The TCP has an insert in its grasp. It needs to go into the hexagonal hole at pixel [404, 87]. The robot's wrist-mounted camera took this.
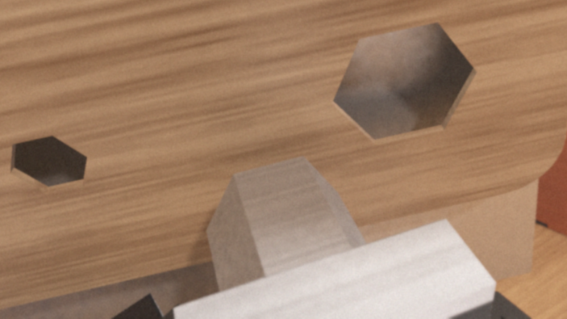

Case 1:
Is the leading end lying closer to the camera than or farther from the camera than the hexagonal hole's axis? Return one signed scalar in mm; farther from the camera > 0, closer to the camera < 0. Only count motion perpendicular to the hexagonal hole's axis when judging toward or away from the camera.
10.7
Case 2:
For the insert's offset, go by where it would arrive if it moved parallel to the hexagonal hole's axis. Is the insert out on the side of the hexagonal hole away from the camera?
Yes
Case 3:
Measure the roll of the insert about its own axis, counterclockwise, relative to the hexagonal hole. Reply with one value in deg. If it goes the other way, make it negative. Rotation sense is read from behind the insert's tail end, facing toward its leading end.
-8
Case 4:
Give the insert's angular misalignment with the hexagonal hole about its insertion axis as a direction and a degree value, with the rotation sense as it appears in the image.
clockwise 8 deg
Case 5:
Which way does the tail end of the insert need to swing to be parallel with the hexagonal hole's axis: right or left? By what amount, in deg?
13 degrees left
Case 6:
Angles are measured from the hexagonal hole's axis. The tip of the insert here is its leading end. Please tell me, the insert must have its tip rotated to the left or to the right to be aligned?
To the right.
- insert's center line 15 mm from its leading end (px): (300, 276)
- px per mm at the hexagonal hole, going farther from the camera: 4.7
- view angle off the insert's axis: 44 degrees
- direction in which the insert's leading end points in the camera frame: [-0.37, -0.47, 0.81]
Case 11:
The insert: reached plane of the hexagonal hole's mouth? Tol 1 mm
no
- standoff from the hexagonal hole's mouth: 10.5 mm
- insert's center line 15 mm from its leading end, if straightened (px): (277, 283)
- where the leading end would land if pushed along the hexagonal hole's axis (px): (271, 167)
